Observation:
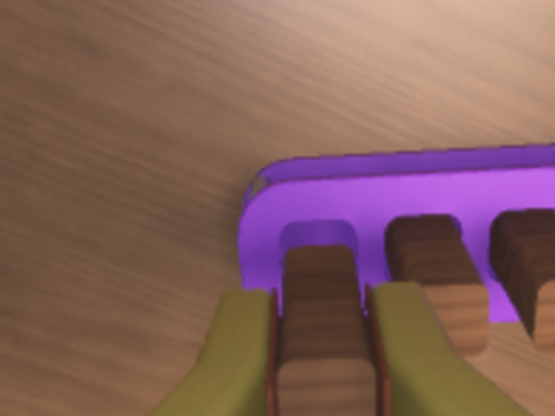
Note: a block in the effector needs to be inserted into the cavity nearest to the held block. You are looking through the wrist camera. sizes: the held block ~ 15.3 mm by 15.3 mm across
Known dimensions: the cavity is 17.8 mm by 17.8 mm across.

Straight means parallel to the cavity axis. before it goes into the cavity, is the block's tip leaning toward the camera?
no

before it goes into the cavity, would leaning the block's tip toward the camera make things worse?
no

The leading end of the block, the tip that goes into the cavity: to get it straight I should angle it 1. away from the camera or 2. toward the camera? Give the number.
2
